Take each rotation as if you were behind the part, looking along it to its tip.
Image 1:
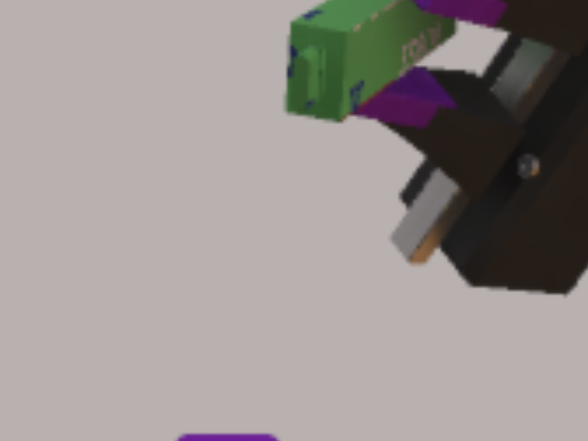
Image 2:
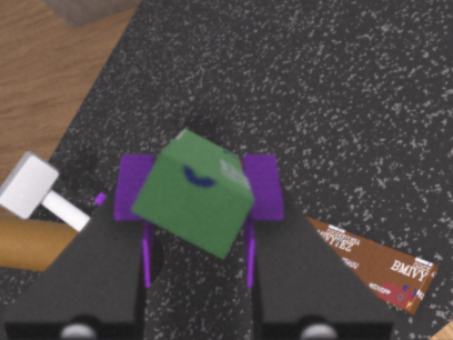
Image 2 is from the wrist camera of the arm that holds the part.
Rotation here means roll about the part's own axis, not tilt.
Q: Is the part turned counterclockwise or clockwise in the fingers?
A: Clockwise
